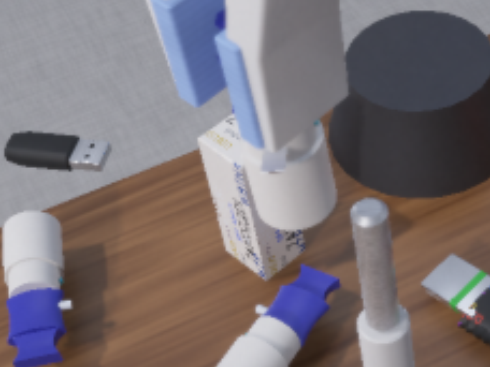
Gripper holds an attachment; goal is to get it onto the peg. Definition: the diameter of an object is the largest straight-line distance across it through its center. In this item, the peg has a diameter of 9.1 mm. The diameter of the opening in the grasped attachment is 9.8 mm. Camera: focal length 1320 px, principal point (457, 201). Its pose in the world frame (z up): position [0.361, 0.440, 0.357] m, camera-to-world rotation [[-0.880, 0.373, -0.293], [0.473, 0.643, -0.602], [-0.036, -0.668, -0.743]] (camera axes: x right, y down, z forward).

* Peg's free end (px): (368, 208)
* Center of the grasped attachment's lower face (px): (296, 200)
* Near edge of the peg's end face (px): (370, 217)
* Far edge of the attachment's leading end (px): (292, 171)
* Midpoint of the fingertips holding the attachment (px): (262, 90)
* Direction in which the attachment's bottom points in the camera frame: [0.07, 0.66, 0.75]
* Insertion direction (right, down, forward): [0.04, 0.67, 0.74]
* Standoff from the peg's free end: 0.5 mm
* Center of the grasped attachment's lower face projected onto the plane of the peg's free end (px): (297, 201)

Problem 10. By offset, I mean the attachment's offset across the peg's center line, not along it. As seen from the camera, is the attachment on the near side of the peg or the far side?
far

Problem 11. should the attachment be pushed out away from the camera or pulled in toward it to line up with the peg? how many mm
pulled in toward the camera, 5.7 mm

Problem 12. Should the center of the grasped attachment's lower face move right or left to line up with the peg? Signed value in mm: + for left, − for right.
-16.6

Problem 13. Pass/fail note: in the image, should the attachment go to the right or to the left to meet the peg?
To the right

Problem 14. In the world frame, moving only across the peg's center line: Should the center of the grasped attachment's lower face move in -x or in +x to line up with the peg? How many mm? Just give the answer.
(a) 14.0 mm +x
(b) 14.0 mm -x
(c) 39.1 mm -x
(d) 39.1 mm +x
b

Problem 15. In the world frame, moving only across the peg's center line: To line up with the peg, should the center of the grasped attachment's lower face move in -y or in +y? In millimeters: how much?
10.5 mm +y

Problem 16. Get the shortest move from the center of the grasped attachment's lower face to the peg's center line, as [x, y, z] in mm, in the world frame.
[-14.0, 10.5, 0.0]

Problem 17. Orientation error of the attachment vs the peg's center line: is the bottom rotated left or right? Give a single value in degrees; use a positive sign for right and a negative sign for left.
2

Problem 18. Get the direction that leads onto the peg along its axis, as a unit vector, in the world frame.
[0.00, 0.00, -1.00]
